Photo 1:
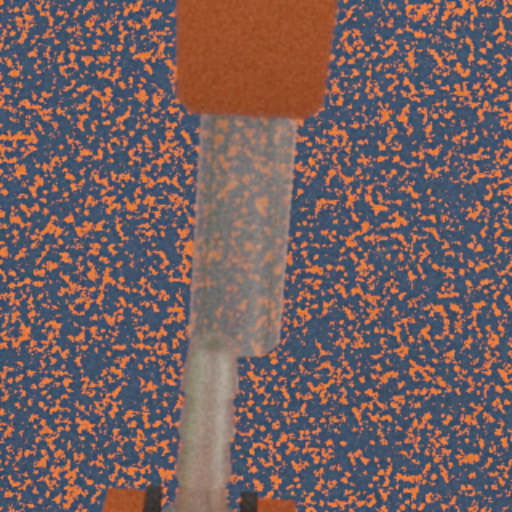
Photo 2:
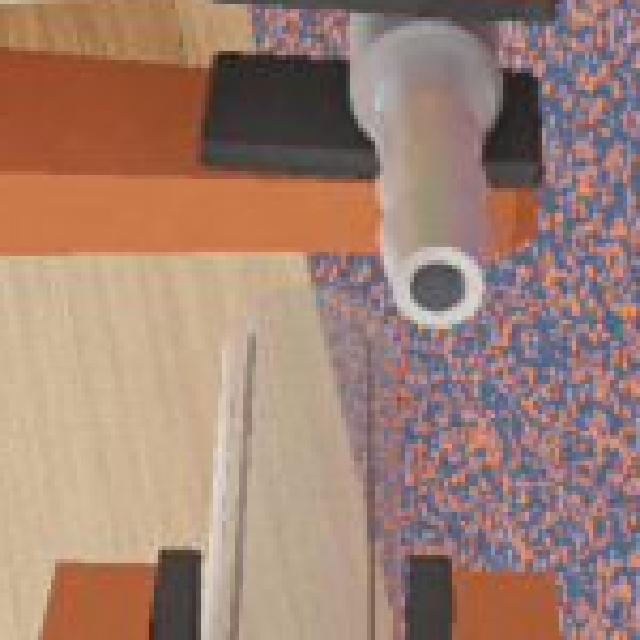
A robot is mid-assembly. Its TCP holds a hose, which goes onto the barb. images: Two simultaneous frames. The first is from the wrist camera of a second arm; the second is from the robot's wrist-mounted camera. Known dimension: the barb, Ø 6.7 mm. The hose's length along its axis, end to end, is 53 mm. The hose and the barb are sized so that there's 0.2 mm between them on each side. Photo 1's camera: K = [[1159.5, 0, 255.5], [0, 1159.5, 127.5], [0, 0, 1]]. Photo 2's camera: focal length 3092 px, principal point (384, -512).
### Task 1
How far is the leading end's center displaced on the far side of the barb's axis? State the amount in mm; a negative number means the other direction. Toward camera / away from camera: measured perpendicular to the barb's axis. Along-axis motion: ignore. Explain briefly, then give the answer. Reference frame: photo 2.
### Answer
Photo 2: leading end at (310, 357), barb at (438, 287)
Photo 1: leading end at (234, 338), barb at (212, 343)
Let g be the gap along the axis, d the offset away from photo 2's camera, and s the offset to the right in photo 2
s ≈ -7.4 mm
In photo 2 it looks 3.4 mm out along the axis: 0.52 g + 0.85 d + 0.03 s = 3.4
In photo 1 it looks 0.7 mm out along the axis: 0.9 g + 0.03 d + 0.44 s = 0.7
Solving: g = 4.3 mm, d = 1.6 mm
Final answer: 1.6

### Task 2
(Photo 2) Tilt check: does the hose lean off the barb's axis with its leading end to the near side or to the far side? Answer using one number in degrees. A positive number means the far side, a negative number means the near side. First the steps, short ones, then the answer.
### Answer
Leading end at (310, 357)
20 mm back along its center line: (304, 575)
If it were straight, that would be at (306, 579)
The difference has a component of 3.6 px to the near side
At about 17.08 px/mm, that's 3.6 / 17.08 = 0.2 mm
Its back end leans asin(0.2 / 20) = 1° that way, so its leading end points to the far side
Final answer: 1
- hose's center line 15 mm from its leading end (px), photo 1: (243, 207)
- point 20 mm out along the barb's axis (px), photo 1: (225, 177)
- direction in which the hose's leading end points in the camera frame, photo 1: [-0.07, 0.96, 0.28]
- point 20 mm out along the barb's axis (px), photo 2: (449, 495)
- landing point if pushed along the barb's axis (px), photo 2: (310, 315)
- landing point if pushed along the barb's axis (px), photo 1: (231, 374)
